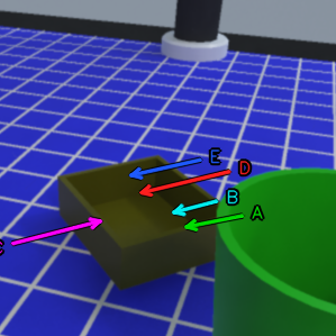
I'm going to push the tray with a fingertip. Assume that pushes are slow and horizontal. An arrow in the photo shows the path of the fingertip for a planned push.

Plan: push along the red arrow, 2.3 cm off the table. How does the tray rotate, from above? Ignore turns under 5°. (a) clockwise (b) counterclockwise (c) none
b
